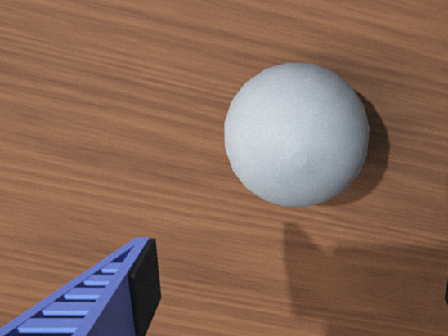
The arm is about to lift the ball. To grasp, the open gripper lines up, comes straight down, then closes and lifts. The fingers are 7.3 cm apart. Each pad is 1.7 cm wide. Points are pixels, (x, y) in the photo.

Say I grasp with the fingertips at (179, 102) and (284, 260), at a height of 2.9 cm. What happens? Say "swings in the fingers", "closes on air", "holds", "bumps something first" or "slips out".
slips out
